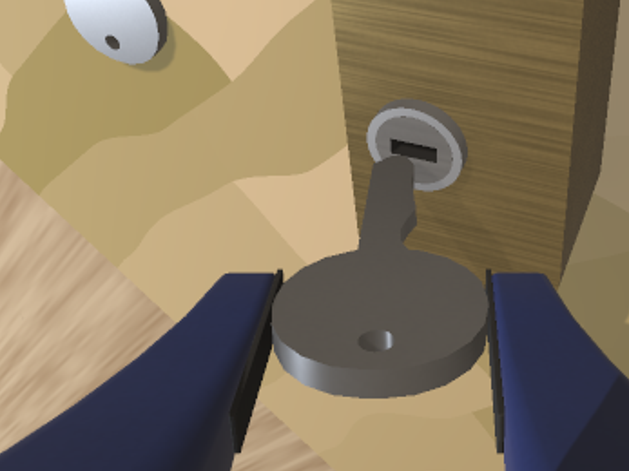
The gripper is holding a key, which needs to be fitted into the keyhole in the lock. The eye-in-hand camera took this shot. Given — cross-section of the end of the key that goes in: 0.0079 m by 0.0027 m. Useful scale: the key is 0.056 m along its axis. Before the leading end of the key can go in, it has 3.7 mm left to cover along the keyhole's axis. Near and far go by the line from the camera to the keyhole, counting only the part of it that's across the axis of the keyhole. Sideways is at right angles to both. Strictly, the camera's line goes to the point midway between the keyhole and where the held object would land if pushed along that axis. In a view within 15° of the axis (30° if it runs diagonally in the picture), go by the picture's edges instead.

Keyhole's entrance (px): (413, 150)
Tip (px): (398, 163)
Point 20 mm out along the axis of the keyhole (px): (363, 229)
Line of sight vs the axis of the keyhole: 44.3°
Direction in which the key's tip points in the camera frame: [0.00, -0.40, 0.92]
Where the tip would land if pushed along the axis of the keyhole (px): (407, 150)
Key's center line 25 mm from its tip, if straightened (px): (330, 268)
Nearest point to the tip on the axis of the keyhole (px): (405, 164)
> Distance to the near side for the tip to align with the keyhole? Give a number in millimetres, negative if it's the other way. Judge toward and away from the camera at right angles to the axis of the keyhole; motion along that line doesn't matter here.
0.7
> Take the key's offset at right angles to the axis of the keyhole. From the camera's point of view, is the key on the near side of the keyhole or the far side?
The far side.
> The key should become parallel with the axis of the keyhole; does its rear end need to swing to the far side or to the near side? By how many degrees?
23.3° to the far side
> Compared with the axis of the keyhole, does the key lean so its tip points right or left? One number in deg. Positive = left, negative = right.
10.7
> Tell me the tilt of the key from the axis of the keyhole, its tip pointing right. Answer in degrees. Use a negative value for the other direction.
-10.7
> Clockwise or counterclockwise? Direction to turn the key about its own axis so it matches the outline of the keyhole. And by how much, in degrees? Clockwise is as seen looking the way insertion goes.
1.4° clockwise
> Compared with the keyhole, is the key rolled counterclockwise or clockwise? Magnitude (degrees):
1.4° counterclockwise
